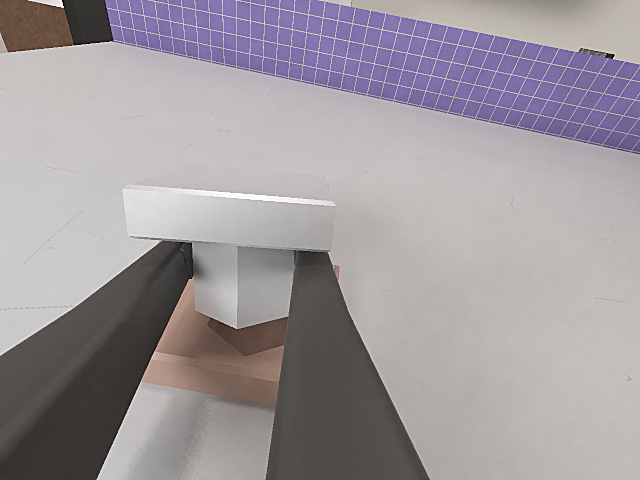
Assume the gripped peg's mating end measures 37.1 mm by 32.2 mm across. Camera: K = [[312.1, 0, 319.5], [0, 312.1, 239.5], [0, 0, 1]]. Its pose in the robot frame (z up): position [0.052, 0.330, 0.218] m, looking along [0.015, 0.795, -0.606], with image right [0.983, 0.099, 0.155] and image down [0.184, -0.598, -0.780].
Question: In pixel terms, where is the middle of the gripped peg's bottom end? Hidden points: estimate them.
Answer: [248, 299]
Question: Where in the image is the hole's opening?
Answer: [258, 312]
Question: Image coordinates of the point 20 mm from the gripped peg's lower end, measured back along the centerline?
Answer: [248, 248]
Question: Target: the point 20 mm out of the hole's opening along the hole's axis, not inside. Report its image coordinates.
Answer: [261, 275]
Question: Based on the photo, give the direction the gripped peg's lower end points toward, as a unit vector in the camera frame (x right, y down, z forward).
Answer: [-0.09, 0.94, 0.32]
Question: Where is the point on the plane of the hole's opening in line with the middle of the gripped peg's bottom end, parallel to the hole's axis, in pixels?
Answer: [247, 310]
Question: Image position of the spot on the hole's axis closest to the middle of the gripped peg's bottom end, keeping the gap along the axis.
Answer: [259, 301]
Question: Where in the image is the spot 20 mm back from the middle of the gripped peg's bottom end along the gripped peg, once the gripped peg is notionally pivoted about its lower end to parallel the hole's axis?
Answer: [248, 259]
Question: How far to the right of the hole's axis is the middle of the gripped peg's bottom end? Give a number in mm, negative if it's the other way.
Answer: -4.2
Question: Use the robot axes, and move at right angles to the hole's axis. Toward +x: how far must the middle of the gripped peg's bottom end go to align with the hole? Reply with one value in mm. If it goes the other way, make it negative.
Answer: 4.3
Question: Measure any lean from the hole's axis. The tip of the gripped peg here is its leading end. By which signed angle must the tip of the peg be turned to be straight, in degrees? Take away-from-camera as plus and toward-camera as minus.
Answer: +19°
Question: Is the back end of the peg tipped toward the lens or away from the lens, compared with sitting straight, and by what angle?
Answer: Away from the lens, 19°
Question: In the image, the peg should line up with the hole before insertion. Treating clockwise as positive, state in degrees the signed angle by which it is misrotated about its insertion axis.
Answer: -5°
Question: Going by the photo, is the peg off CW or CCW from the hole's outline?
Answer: It's off 5° CCW.
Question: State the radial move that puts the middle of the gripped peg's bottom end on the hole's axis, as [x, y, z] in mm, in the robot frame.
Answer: [4.3, -0.1, 0.0]
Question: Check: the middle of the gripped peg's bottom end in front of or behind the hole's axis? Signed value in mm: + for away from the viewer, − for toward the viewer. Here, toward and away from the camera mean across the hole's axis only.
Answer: 1.1
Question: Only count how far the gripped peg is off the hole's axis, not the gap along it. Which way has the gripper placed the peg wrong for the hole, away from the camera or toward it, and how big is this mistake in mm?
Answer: Away from the camera, 1.1 mm.
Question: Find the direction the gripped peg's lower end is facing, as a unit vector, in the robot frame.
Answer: [0.09, -0.32, -0.94]
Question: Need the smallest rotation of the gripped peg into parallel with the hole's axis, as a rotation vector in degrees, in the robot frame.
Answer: [19, 5, 0]
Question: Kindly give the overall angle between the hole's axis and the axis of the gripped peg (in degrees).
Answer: 19
